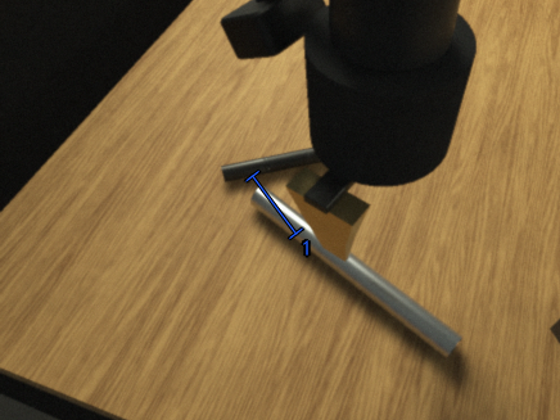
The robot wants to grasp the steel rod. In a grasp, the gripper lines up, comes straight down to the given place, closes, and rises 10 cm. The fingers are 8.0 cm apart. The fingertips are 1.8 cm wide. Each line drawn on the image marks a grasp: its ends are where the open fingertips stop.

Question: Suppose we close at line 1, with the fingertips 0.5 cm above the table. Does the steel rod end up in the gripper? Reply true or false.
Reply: false
